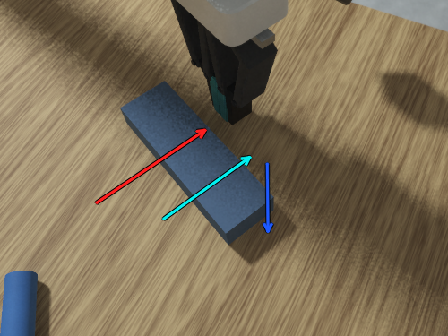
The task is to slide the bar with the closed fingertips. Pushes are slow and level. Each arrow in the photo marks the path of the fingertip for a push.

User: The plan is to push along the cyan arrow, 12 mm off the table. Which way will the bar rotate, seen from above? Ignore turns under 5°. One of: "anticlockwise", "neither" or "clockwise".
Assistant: anticlockwise
